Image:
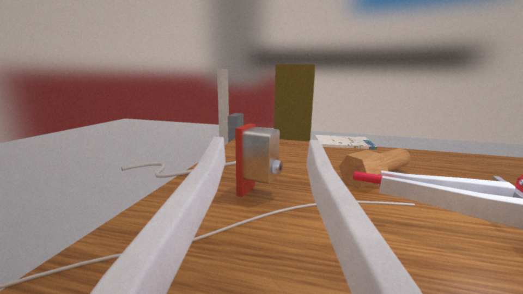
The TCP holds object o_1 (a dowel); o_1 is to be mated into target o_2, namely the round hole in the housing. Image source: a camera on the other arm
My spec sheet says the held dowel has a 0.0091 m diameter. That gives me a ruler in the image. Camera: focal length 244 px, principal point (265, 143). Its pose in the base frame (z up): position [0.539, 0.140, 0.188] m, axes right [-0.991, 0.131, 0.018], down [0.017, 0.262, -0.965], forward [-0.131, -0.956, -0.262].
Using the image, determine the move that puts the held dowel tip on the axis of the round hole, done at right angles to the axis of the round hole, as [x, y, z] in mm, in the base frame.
[1.0, 1.6, -4.2]
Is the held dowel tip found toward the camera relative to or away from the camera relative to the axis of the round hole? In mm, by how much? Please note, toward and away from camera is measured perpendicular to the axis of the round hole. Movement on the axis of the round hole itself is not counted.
Can't tell exactly from this view: probably between 2.0 mm toward and 14.0 mm away. A closer look or another angle would help.
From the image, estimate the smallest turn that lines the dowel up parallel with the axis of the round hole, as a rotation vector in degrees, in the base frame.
[-1, -2, 5]
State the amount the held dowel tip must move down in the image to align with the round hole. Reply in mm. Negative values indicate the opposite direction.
4.6
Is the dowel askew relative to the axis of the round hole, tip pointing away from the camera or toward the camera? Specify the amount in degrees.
Hard to tell from this view: probably between 20° toward and 12° away. A closer look or another angle would help.
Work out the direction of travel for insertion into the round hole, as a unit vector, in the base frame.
[0.86, -0.52, 0.00]
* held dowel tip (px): (353, 175)
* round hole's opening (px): (280, 167)
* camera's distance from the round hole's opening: 29.6 cm
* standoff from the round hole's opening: 82.8 mm
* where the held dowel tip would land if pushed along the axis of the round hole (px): (281, 163)
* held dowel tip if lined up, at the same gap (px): (353, 179)
